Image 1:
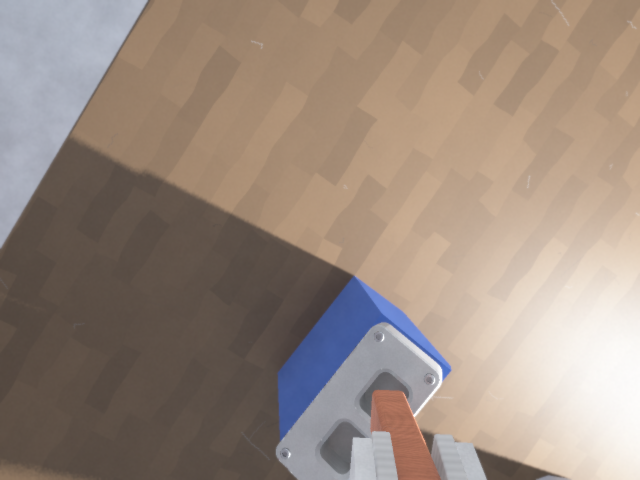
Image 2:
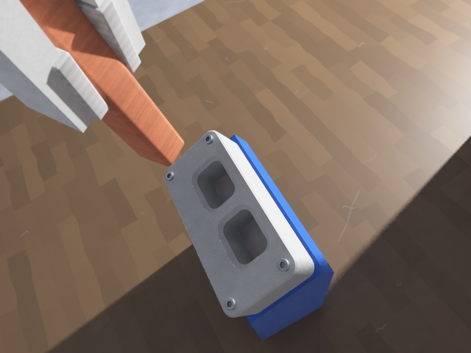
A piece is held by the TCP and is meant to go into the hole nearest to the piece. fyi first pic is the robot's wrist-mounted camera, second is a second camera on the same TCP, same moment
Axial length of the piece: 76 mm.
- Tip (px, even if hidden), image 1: (387, 412)
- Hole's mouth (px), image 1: (383, 399)
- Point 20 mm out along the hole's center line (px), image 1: (377, 409)
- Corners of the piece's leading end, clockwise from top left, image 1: (373, 390), (403, 391), (401, 433), (370, 432)
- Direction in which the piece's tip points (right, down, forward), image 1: [0.01, -0.08, 1.00]
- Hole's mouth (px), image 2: (212, 183)
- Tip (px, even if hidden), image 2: (161, 148)
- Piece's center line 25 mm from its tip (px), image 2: (128, 112)
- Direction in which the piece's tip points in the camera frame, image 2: [0.28, 0.44, 0.86]
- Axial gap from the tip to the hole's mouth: 0.035 m
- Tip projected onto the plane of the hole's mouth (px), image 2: (211, 170)
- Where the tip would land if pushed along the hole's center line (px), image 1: (396, 393)
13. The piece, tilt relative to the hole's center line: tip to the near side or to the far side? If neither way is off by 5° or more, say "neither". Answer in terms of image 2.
Far side
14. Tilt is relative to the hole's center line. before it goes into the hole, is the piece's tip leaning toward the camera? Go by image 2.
no
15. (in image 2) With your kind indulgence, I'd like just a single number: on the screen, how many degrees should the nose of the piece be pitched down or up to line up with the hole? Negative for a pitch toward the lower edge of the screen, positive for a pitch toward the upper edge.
+15.8°
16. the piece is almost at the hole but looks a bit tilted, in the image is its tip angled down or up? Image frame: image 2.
its tip is angled down.
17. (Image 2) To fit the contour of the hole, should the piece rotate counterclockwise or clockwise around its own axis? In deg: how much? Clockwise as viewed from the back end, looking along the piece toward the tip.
35.1° clockwise
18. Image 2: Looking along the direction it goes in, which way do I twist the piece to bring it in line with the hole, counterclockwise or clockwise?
Twist it 35.1° clockwise.
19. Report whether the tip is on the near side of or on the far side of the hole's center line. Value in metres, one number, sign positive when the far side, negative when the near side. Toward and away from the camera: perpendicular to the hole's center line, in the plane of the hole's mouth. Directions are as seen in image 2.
0.004
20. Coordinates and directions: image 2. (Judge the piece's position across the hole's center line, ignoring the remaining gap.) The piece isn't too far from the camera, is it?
Yes, it is.
